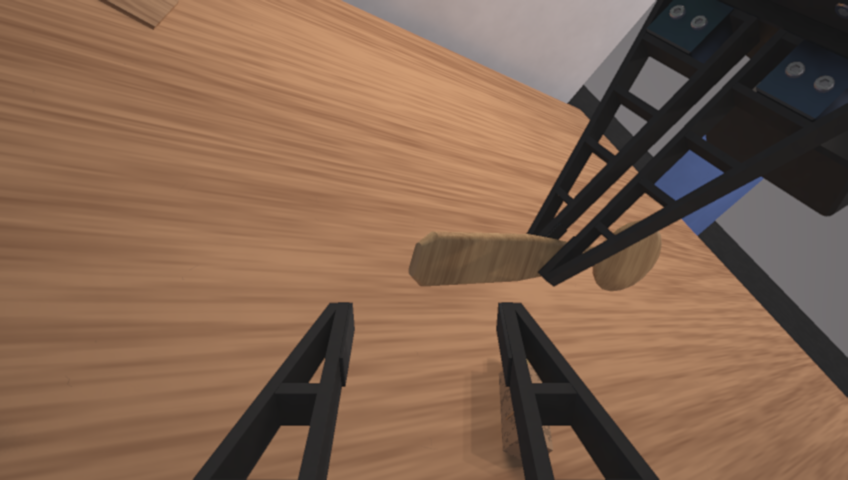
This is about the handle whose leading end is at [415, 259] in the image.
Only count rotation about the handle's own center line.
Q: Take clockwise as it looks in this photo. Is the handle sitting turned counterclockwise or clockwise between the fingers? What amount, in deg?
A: 15° counterclockwise
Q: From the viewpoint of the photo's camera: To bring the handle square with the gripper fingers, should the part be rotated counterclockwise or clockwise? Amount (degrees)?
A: 15° clockwise
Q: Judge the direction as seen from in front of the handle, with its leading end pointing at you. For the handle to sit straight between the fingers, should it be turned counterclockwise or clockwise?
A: clockwise
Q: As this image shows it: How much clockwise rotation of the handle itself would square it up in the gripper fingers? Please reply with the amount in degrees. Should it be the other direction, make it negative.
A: 15
